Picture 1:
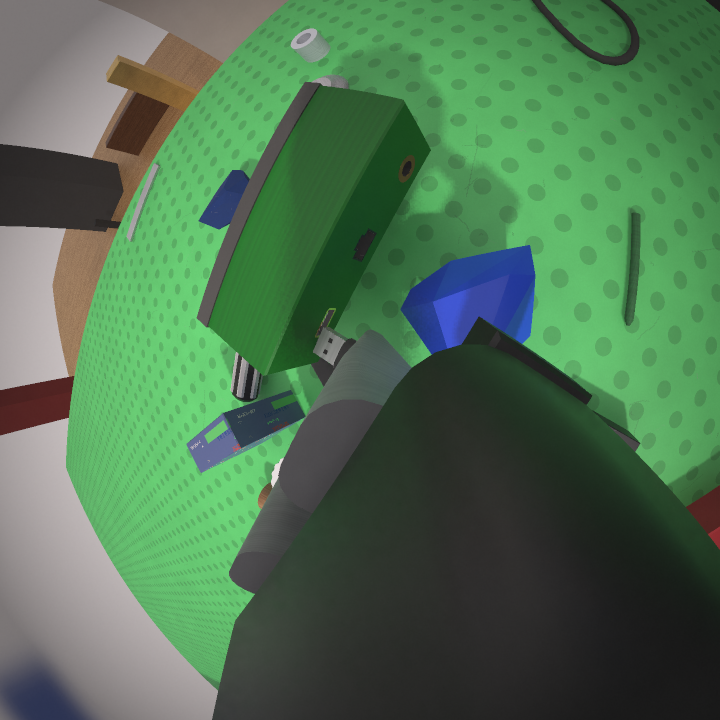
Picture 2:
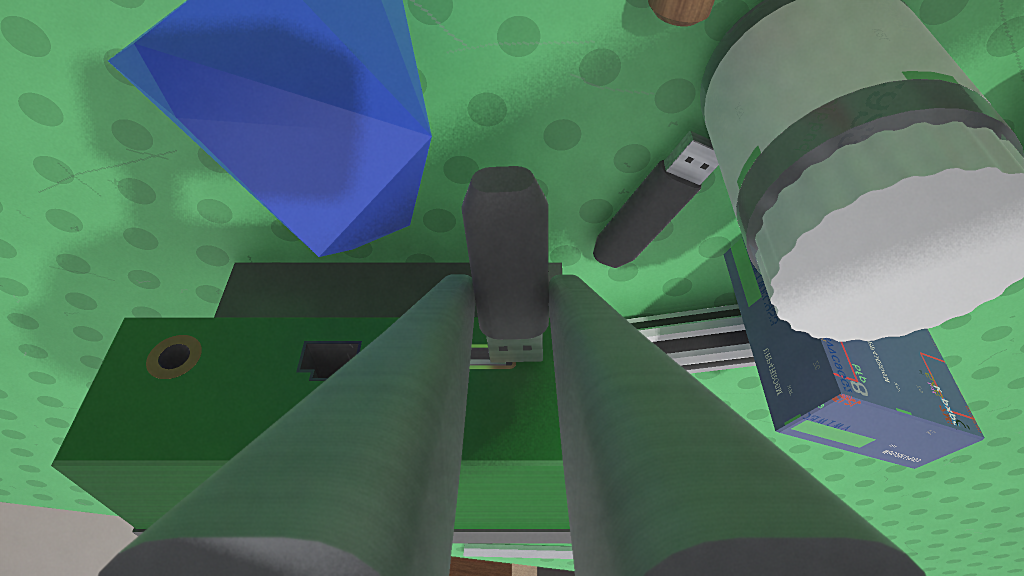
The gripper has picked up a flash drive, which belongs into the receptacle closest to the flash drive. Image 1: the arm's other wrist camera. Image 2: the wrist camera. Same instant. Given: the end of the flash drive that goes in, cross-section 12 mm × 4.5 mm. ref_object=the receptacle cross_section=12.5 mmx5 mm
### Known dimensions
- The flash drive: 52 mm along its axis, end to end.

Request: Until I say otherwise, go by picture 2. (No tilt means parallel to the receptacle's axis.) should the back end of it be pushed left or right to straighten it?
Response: right
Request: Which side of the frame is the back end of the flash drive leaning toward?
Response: Left
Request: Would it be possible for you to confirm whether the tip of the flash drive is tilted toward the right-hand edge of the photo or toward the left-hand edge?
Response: It is tilted toward the right-hand edge.
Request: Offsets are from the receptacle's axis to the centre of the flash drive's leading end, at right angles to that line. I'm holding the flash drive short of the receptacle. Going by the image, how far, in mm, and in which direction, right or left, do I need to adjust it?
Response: 7.2 mm, left
